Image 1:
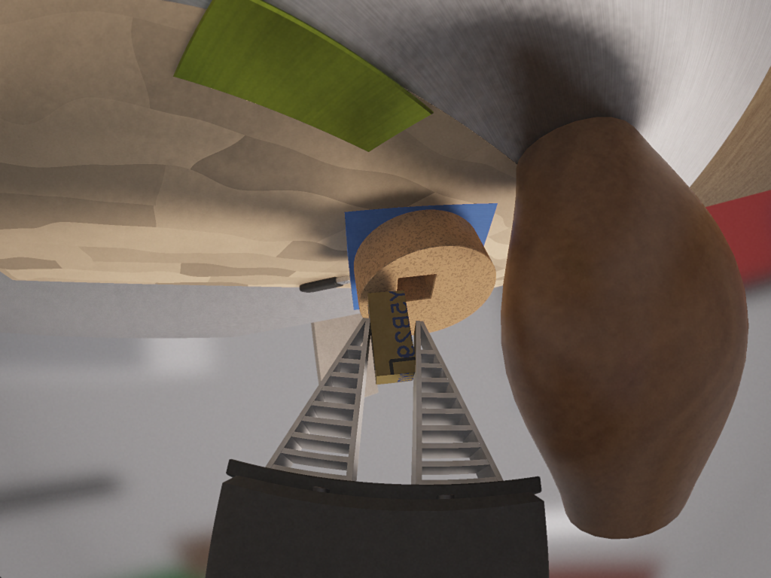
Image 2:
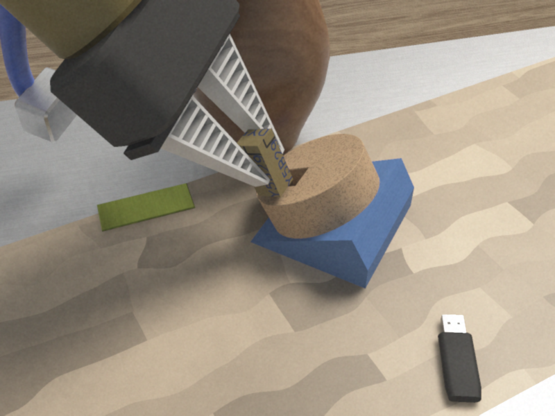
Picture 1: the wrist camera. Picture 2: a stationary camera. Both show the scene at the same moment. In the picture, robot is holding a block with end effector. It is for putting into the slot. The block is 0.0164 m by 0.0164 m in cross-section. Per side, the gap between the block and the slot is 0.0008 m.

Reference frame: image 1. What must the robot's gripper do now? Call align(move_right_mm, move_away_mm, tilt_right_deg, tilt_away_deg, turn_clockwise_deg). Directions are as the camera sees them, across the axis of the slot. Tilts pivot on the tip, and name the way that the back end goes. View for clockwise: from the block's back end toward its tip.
align(15.1, 2.9, 4, -8, 0)

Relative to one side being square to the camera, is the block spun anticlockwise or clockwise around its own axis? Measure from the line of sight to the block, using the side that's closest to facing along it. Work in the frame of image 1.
clockwise
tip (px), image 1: [385, 300]
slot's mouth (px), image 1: [415, 288]
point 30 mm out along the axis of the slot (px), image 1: [430, 342]
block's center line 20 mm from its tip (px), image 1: [390, 340]
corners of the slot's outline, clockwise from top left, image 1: [398, 278], [435, 274], [430, 298], [396, 302]
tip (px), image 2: [275, 187]
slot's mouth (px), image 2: [290, 177]
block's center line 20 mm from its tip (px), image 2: [263, 161]
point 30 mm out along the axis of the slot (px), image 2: [268, 137]
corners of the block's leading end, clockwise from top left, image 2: [270, 178], [293, 179], [280, 197], [258, 195]
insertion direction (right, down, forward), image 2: [0.44, 0.77, 0.46]
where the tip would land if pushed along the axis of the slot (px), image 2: [278, 193]
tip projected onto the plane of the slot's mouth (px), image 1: [383, 293]

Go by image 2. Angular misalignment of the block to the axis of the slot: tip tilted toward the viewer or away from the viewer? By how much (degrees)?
8° away

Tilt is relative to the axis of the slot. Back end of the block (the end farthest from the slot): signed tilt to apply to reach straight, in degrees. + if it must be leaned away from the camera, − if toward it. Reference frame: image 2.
8°
